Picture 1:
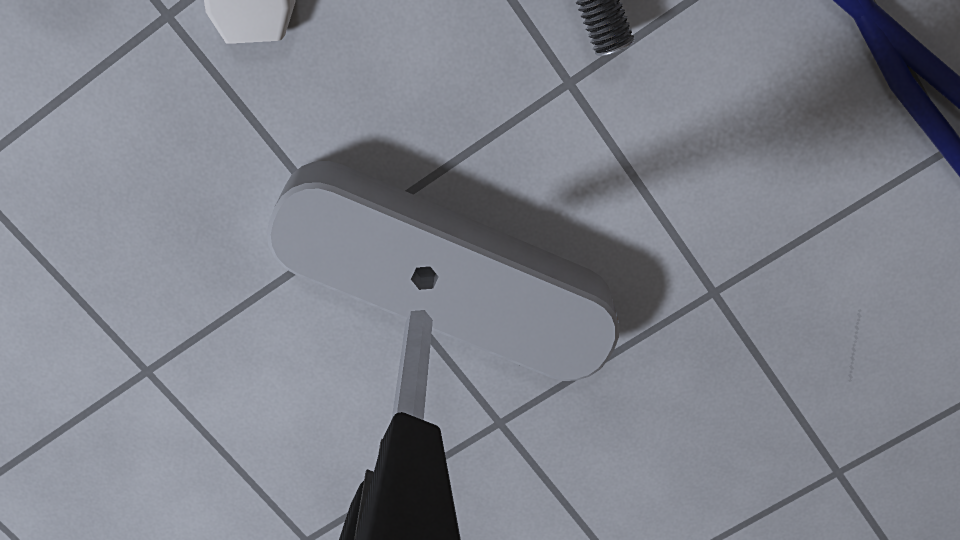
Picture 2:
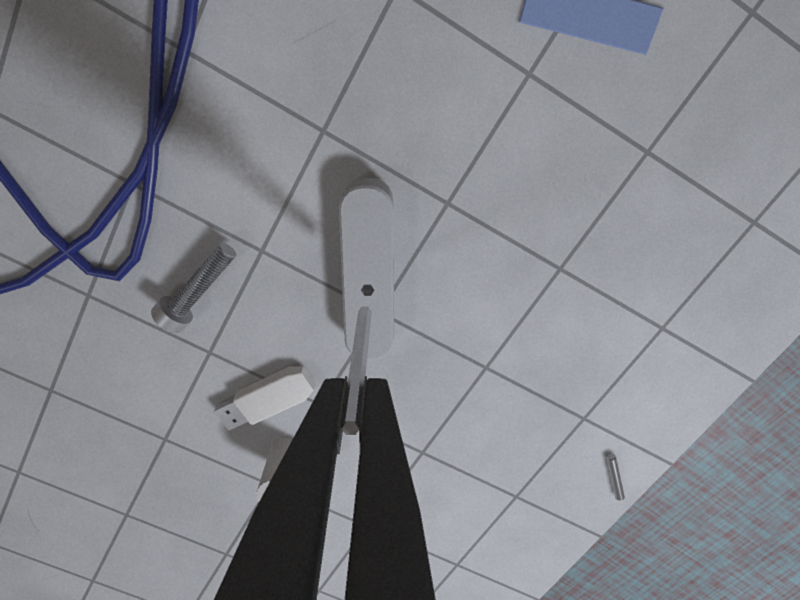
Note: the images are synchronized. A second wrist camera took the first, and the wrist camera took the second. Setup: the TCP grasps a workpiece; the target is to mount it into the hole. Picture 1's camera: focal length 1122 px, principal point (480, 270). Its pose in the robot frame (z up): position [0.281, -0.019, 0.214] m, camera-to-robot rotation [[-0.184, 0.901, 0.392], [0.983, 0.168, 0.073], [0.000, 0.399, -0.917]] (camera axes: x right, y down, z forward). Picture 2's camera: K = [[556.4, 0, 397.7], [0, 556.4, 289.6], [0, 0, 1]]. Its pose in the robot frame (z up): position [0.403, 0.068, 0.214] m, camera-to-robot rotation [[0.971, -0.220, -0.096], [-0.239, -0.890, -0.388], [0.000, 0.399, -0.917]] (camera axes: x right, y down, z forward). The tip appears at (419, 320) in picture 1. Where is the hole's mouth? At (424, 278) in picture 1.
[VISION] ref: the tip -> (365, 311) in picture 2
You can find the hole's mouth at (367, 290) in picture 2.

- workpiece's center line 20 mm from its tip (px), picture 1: (412, 374)
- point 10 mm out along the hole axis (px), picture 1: (422, 299)
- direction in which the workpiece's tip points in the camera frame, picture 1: [0.00, -0.40, 0.92]
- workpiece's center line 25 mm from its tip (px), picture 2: (360, 345)
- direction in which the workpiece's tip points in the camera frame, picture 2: [0.00, -0.40, 0.92]
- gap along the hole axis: 18.8 mm
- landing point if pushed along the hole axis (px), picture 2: (367, 290)
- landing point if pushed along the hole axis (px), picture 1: (424, 277)

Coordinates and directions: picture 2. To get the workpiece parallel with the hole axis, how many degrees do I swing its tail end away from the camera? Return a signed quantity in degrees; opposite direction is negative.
0

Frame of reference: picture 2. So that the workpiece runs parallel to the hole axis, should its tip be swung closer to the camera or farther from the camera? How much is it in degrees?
0 degrees

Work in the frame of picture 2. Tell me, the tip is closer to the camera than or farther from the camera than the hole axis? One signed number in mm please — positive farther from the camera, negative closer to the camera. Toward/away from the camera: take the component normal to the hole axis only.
0.1

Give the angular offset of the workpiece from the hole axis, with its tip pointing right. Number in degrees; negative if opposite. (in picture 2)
0

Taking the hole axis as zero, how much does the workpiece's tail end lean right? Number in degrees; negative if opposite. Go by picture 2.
0
